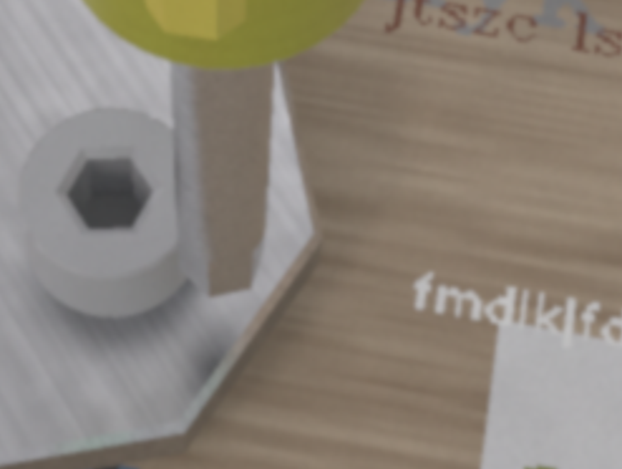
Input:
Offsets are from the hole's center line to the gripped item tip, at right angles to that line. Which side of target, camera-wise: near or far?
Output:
Near.

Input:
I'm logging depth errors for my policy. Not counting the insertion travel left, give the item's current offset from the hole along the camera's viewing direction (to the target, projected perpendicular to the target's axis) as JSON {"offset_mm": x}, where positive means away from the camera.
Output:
{"offset_mm": -10.0}

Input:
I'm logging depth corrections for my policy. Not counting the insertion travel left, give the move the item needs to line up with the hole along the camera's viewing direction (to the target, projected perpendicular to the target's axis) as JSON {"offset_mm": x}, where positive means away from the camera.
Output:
{"offset_mm": 10.0}

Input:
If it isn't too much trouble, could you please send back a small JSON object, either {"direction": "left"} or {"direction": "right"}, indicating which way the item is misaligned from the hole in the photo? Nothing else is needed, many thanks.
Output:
{"direction": "right"}

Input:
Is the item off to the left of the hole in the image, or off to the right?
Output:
It's off to the right.

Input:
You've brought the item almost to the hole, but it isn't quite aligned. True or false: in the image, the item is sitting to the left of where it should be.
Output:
False

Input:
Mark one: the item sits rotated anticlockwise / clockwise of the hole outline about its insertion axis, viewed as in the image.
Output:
anticlockwise
